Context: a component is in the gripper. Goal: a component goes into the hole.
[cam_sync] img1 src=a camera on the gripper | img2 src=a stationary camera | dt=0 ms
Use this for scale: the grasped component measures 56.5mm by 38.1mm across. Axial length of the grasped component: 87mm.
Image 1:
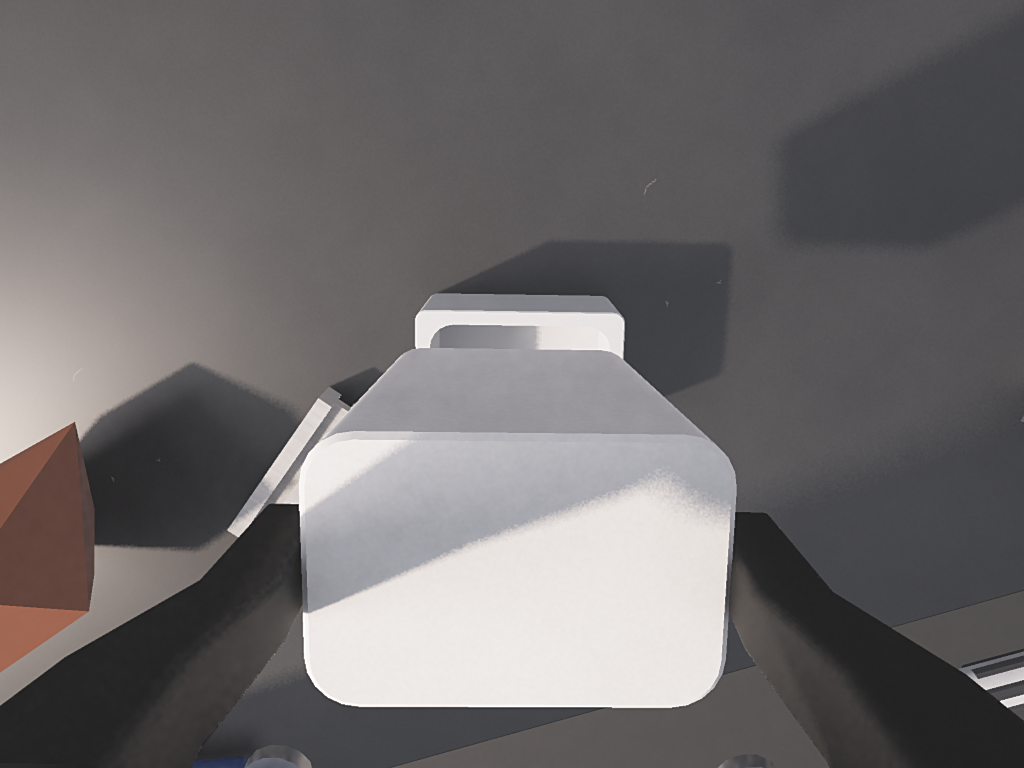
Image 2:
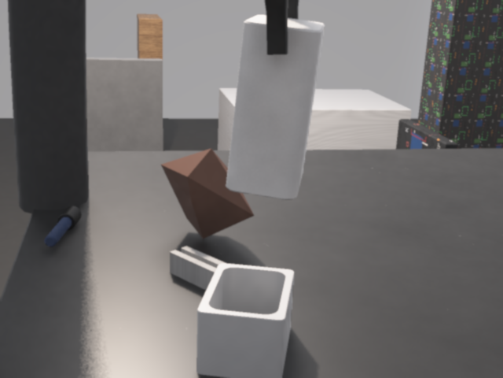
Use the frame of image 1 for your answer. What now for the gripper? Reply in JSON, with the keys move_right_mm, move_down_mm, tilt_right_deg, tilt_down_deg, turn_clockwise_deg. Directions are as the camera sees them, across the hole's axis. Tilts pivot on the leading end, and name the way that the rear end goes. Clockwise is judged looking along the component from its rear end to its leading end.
{"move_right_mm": 2.4, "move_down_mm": 6.7, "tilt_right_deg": -1, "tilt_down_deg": 5, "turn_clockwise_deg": 0}
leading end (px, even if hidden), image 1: (510, 427)
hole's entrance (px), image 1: (519, 385)
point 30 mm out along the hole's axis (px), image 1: (519, 411)
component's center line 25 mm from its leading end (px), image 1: (512, 454)
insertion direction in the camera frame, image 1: [0.00, -0.24, 0.97]
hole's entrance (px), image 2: (249, 289)
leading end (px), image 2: (266, 180)
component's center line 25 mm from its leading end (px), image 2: (271, 137)
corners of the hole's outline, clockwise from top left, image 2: (224, 266), (286, 272), (277, 316), (205, 308)
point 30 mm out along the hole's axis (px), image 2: (251, 241)
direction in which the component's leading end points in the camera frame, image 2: [-0.12, 0.94, 0.32]
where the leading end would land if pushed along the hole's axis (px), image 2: (260, 288)
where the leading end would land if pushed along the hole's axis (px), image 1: (511, 365)
